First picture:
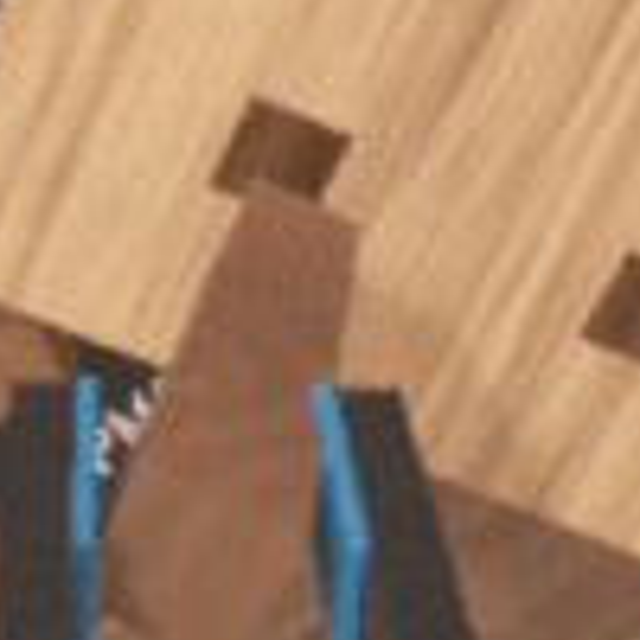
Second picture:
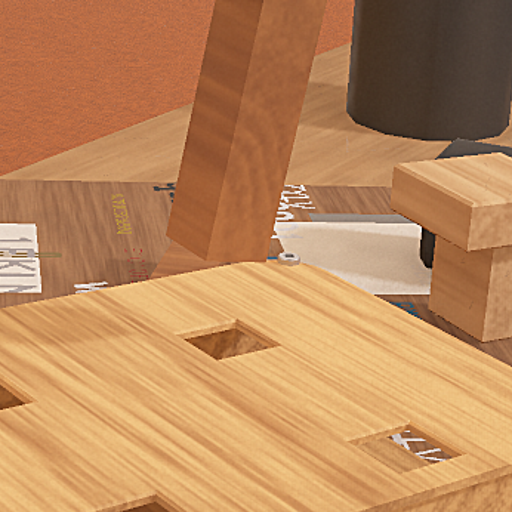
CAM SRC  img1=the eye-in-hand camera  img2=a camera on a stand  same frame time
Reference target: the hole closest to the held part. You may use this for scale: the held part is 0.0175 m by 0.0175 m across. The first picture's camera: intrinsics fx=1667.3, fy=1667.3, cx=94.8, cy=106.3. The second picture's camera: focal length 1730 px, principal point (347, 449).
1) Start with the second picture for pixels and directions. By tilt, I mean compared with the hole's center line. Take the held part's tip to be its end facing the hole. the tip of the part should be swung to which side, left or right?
right
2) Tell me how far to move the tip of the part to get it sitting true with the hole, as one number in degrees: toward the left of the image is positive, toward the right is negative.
-9.3°
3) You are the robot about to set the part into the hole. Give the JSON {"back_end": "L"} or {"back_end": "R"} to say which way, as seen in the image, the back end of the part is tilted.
{"back_end": "R"}
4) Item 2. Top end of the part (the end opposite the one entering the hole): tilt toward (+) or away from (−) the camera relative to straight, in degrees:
-4.2°
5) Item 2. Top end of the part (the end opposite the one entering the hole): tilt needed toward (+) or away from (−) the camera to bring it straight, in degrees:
4.2°
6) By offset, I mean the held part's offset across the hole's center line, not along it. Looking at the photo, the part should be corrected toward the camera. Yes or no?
Yes
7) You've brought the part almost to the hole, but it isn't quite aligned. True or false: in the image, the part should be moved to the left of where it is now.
False
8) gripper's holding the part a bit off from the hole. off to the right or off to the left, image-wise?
to the left
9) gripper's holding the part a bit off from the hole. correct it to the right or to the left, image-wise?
to the right
